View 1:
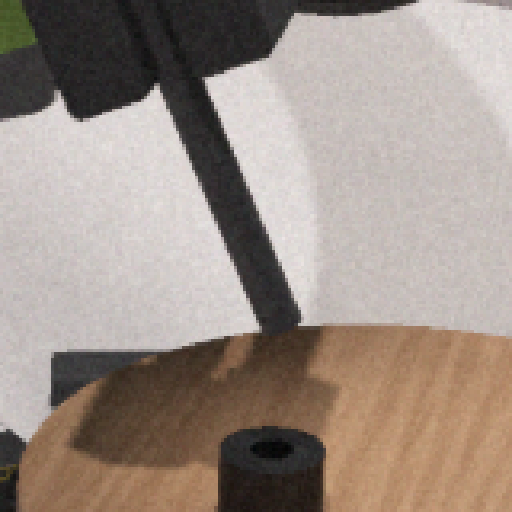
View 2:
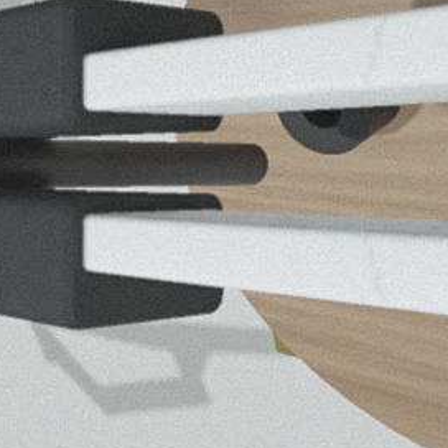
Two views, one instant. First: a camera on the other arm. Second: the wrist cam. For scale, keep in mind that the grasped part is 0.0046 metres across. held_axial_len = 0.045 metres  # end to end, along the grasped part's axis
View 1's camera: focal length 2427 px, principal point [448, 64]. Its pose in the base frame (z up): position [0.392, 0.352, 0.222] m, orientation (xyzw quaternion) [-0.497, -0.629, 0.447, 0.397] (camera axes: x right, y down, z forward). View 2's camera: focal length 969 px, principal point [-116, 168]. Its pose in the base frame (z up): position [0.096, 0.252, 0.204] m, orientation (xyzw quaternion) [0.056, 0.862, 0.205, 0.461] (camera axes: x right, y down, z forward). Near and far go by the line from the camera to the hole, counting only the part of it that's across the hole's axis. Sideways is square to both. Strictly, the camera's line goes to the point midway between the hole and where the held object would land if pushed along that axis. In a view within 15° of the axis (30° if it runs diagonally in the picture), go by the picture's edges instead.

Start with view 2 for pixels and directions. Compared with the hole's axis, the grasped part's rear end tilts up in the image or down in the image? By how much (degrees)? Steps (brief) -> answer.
Leading end at [250, 164]
30 mm back along its center line: [41, 163]
If it were straight, that would be at [62, 293]
The difference has a component of 116.8 px up in the image
At about 10.86 px/mm, that's 116.8 / 10.86 = 10.8 mm
Its rear end leans asin(10.8 / 30) = 21° that way, so its leading end points down in the image
Answer: Up, 21°
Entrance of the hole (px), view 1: [272, 449]
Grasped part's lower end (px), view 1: [282, 326]
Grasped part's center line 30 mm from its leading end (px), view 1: [175, 70]
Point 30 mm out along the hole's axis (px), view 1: [282, 187]
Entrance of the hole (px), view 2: [320, 109]
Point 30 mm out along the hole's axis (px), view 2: [157, 221]
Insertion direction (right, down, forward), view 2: [0.77, -0.41, 0.49]
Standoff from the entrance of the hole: 14.4 mm
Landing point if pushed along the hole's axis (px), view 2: [322, 114]
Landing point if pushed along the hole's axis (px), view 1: [277, 449]
